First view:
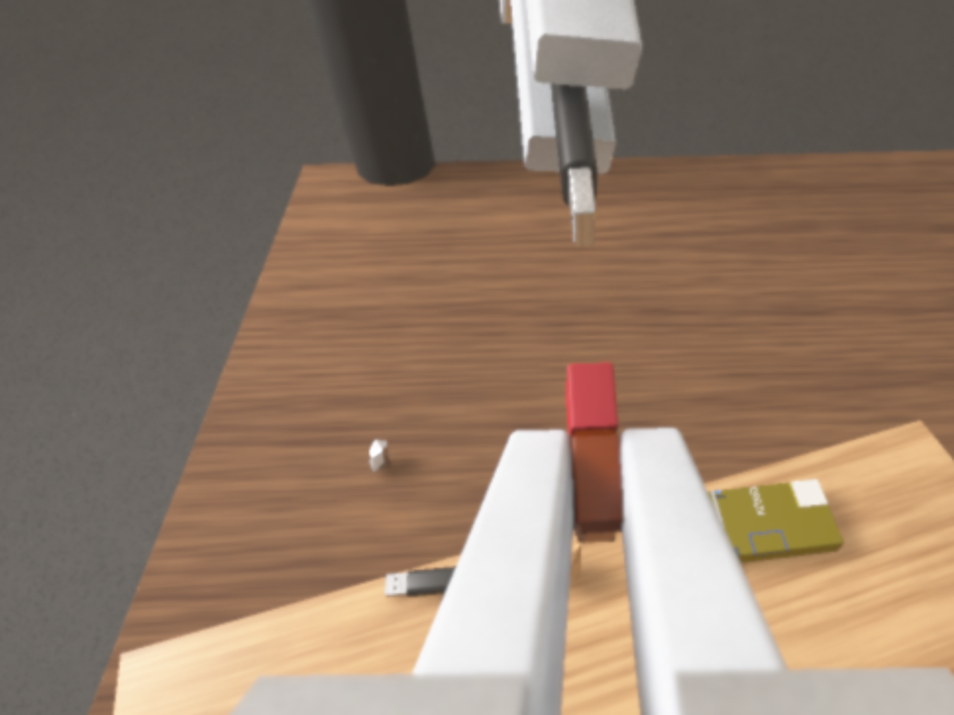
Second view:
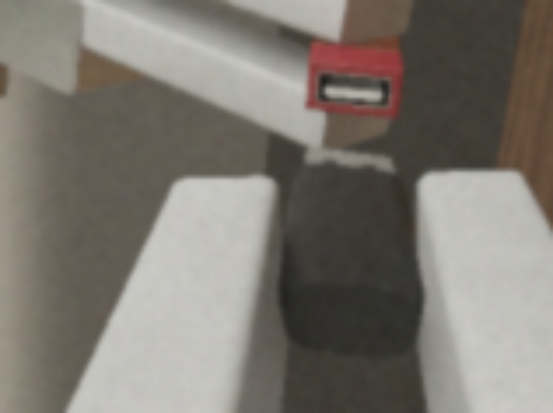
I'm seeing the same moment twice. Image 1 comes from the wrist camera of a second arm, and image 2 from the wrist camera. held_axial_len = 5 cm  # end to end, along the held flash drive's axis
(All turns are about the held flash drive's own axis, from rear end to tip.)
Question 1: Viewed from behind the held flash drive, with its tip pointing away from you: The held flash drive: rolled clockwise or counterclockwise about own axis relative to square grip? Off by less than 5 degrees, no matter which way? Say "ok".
Clockwise

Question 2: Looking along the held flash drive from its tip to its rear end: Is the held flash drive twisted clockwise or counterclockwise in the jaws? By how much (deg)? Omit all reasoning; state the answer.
Counterclockwise, 9.1 degrees

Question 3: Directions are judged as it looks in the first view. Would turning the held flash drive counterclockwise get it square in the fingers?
No
